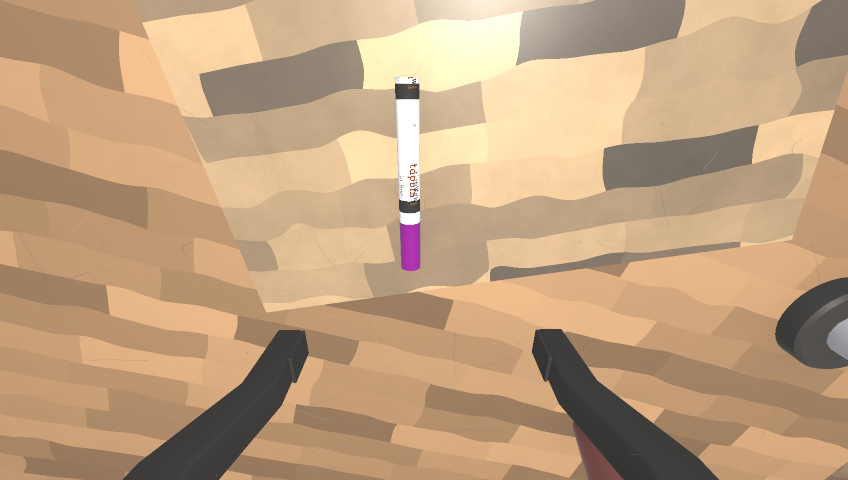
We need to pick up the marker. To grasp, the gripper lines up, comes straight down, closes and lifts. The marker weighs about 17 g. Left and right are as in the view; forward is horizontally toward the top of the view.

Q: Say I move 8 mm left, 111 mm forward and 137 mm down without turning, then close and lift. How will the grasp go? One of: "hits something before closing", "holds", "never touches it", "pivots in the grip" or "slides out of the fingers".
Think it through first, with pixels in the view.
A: Open fingertips: (335, 60) and (479, 60)
Their height above the table: 6 mm
Way in: clear.
Between the pads: nothing. They close 4 mm to the side of it.
Answer: never touches it

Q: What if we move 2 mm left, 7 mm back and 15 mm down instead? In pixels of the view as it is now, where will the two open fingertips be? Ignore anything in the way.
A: (314, 331) and (517, 330)

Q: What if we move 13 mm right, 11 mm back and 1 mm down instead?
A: (342, 360) and (560, 359)

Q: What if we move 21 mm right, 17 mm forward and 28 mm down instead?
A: (366, 271) and (565, 271)

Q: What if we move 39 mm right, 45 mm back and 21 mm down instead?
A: (406, 379) and (583, 378)
